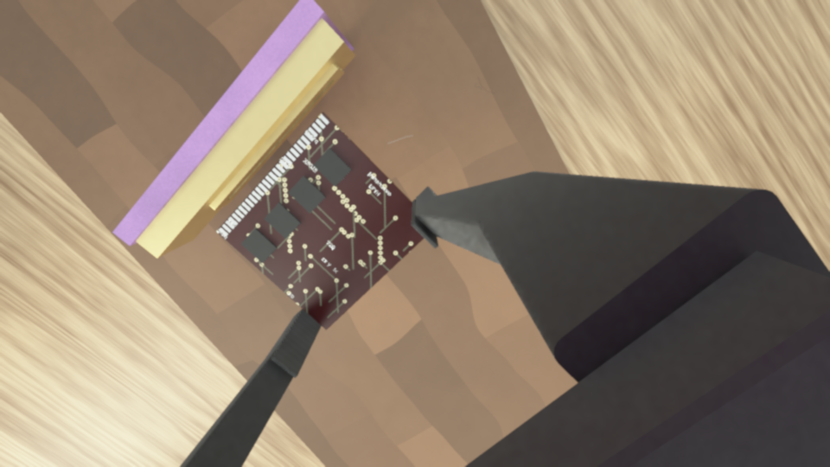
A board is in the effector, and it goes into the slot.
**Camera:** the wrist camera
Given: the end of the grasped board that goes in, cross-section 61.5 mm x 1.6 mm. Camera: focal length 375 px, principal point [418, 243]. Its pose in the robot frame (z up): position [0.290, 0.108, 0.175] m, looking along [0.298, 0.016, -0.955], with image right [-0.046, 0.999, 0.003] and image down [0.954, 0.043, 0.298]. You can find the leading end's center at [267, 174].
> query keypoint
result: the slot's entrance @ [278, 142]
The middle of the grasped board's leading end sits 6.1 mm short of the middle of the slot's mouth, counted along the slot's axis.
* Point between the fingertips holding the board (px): [366, 263]
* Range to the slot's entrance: 15.6 cm
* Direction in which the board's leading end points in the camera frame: [-0.70, -0.70, -0.16]
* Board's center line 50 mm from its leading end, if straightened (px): [367, 265]
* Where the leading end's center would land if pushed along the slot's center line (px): [254, 162]
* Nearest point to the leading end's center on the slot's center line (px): [290, 154]
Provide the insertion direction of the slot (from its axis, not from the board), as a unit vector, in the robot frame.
[-0.68, -0.73, 0.00]
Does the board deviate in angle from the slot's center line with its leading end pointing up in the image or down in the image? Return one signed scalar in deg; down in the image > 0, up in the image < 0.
-1
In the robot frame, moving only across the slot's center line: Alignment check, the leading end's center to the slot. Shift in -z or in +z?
-z
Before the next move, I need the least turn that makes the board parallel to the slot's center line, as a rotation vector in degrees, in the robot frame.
[-3, 2, 0]
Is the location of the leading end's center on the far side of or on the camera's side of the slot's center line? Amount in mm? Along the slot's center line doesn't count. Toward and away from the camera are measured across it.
Camera's side, 5 mm
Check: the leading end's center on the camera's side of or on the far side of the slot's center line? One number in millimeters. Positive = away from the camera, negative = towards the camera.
-5
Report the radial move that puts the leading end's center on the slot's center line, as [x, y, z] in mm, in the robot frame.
[-6.8, 6.3, -8.0]
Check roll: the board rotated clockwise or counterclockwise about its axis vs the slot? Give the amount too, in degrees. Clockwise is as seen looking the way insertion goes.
0°
